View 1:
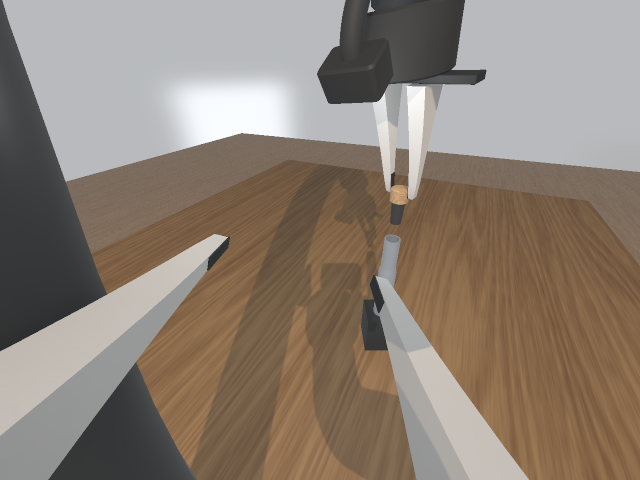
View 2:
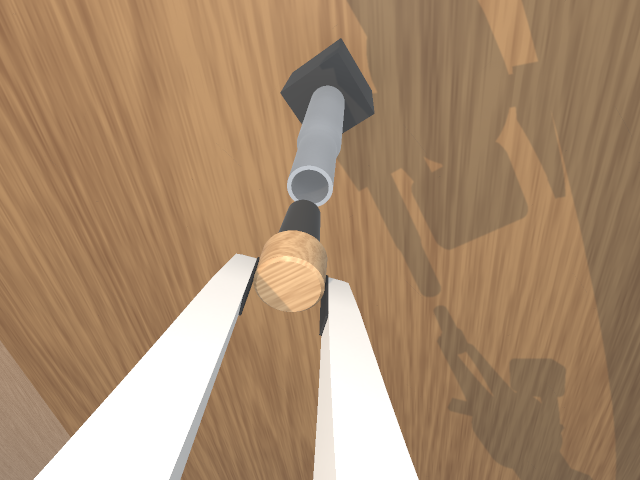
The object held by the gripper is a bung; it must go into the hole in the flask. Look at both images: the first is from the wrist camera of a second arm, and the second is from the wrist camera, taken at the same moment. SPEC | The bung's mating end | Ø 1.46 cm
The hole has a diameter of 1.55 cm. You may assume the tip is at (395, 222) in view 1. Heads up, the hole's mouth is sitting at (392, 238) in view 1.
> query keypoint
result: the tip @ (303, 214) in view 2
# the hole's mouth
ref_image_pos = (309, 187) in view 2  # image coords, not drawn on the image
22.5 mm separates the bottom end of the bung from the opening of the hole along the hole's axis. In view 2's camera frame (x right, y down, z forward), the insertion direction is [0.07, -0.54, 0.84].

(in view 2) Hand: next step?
It's lined up and straight, so slide it straight in.
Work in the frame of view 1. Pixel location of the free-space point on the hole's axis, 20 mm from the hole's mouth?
(394, 224)
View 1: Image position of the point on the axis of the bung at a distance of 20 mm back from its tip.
(397, 206)
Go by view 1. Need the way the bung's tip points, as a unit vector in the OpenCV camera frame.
[0.02, 0.84, 0.55]
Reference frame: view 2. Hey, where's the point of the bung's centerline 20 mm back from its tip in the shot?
(297, 244)
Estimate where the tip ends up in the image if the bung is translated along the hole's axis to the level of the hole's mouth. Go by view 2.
(309, 187)
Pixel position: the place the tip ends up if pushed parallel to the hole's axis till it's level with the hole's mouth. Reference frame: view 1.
(392, 238)
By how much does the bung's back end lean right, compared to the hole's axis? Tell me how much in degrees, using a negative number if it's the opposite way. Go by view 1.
0
